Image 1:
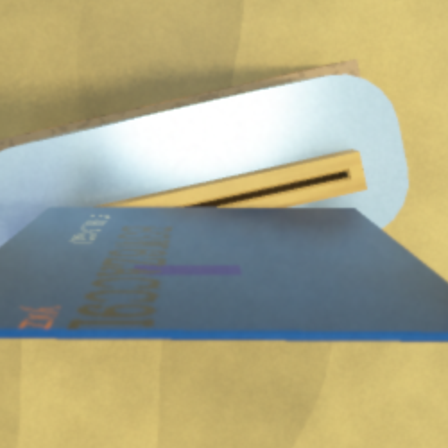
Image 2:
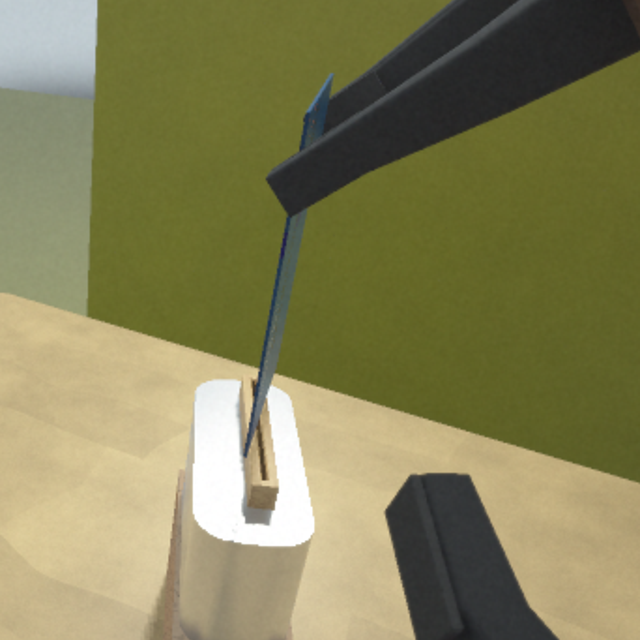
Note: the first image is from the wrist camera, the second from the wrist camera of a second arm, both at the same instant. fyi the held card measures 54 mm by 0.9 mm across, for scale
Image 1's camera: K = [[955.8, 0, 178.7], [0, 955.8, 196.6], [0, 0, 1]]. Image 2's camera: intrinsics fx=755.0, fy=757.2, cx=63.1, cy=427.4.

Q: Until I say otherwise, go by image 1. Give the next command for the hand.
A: Turn the held card 12.8° counterclockwise, as seen from its rear end. Then push it straight in.
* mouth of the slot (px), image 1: (202, 206)
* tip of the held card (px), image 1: (202, 209)
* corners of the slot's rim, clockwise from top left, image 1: (63, 233), (341, 172), (342, 178), (64, 240)
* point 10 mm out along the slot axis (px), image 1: (202, 213)
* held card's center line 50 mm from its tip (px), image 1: (202, 261)
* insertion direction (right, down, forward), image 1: [0.02, -0.11, 0.99]
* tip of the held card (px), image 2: (261, 407)
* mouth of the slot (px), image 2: (258, 424)
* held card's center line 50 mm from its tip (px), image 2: (292, 242)
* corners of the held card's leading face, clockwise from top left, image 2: (273, 368), (275, 368), (247, 455), (243, 454)
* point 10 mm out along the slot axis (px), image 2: (264, 395)
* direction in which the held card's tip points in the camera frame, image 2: [-0.02, 0.83, 0.55]
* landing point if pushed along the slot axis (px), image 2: (258, 424)
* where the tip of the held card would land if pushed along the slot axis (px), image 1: (201, 205)
